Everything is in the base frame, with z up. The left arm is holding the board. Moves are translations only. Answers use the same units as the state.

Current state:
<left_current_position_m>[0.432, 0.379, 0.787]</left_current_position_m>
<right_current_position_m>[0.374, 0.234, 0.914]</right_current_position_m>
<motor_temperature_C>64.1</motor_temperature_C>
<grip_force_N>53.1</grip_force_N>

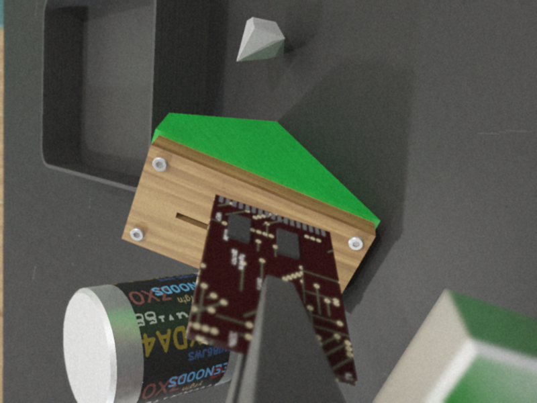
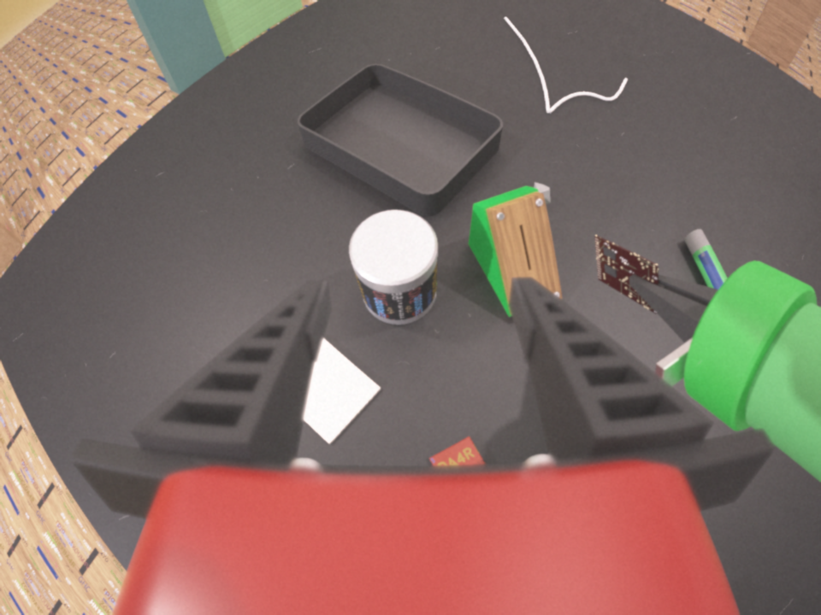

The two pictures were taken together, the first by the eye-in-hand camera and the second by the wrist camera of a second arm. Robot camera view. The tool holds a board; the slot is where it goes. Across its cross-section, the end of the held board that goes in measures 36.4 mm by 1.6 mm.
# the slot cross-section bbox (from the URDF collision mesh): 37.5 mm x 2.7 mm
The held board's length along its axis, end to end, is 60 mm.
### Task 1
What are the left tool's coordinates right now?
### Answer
[0.432, 0.379, 0.787]
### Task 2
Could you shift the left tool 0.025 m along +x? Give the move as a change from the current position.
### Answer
[0.025, 0.000, 0.000]
